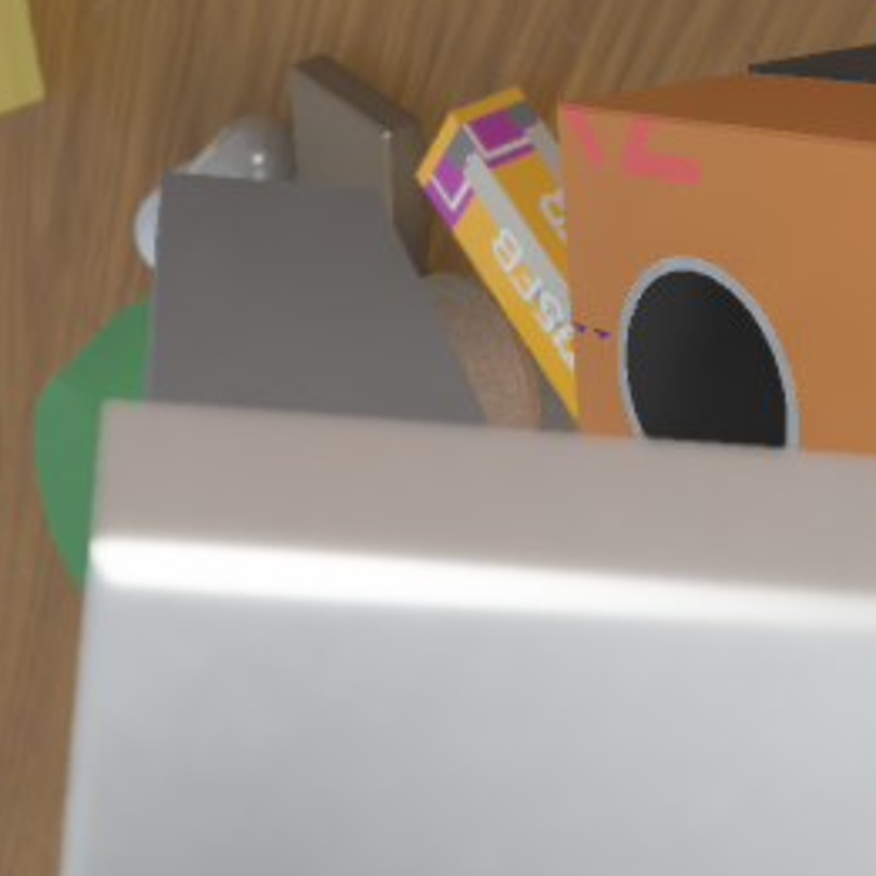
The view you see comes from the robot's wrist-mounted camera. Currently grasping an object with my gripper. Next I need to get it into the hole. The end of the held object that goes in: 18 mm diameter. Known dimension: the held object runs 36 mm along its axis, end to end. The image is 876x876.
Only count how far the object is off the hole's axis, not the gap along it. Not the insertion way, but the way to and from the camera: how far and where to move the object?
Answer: 10.7 mm closer to the camera
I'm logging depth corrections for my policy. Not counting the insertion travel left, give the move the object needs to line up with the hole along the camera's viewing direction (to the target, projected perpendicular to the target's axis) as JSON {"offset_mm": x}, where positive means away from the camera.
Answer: {"offset_mm": -10.7}
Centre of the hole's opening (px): (702, 389)
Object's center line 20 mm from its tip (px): (271, 438)
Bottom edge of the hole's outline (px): (737, 509)
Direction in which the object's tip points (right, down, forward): [0.88, -0.14, 0.46]
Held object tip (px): (492, 378)
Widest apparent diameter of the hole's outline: 247 px
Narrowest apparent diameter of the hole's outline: 150 px
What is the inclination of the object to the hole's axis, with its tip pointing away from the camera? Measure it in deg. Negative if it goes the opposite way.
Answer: -1.3
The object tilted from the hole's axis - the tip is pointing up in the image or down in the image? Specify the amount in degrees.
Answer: 1.2° up
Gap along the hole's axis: 11.4 mm
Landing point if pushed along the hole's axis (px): (607, 350)
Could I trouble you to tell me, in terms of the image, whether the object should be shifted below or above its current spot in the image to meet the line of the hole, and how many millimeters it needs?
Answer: Below, 4.7 mm
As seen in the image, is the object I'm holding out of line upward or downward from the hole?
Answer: upward
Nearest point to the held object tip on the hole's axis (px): (584, 420)
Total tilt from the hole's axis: 1.8°
